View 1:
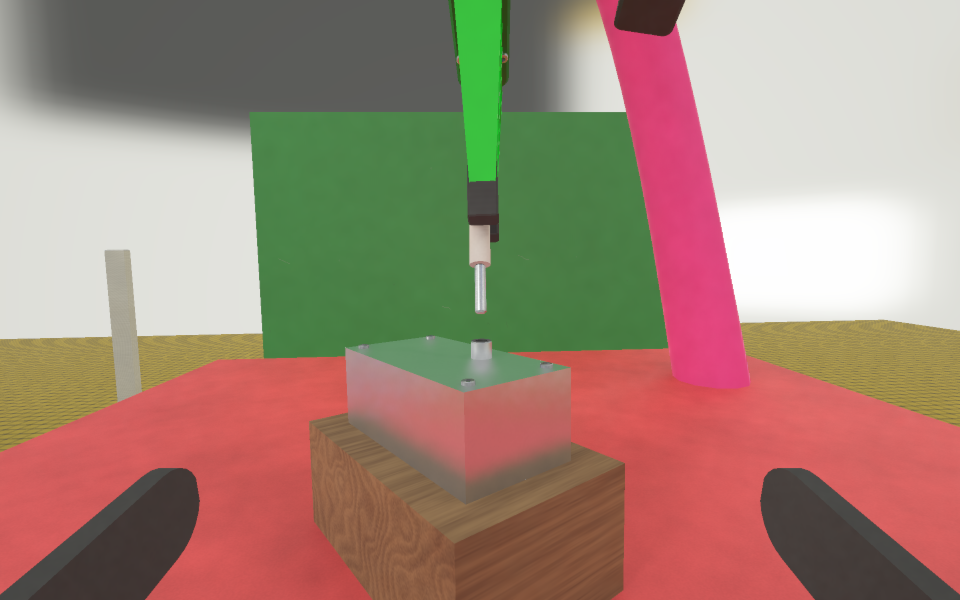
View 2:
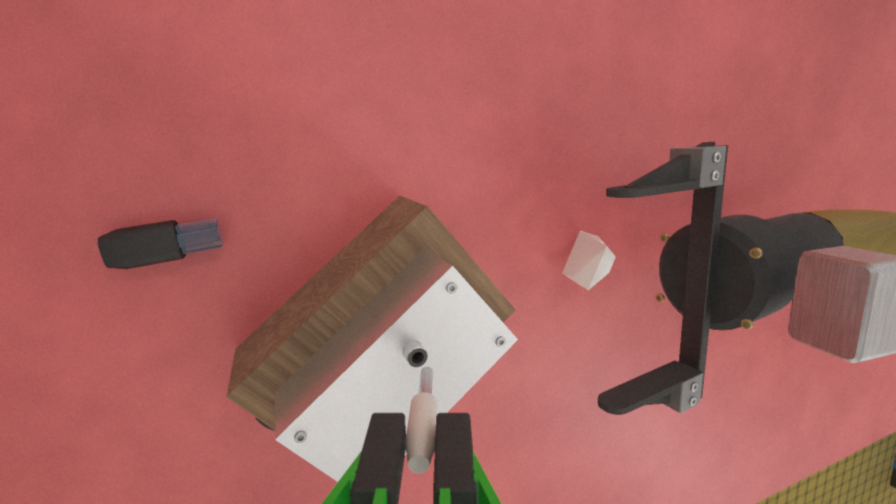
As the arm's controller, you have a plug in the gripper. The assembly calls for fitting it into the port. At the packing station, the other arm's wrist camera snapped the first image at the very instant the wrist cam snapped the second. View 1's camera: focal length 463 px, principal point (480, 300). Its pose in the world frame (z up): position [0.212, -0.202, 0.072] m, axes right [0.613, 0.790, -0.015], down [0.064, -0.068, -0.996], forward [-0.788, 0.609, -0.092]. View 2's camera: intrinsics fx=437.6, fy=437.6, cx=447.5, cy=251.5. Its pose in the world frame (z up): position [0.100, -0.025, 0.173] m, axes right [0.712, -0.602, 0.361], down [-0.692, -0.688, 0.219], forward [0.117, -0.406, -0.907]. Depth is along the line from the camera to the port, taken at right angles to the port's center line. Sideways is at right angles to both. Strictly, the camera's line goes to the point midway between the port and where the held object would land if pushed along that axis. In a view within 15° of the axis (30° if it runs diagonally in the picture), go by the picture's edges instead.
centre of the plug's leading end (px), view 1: (480, 313)
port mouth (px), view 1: (481, 340)
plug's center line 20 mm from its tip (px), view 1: (480, 259)
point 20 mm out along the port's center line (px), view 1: (480, 283)
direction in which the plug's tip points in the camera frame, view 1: [0.01, 0.96, -0.27]
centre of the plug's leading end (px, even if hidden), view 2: (427, 371)
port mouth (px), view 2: (417, 357)
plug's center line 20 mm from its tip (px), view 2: (423, 408)
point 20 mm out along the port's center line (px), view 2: (437, 387)
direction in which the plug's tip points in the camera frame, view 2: [0.00, -0.25, 0.97]
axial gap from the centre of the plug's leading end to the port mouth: 9.7 mm
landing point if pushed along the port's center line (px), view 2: (418, 357)
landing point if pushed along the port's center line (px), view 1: (481, 340)

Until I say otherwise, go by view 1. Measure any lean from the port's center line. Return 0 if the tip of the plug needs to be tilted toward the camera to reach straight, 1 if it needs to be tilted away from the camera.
1

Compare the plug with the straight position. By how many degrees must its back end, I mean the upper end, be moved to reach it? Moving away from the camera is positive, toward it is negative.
-21°

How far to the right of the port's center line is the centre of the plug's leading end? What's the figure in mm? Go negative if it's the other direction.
0.0
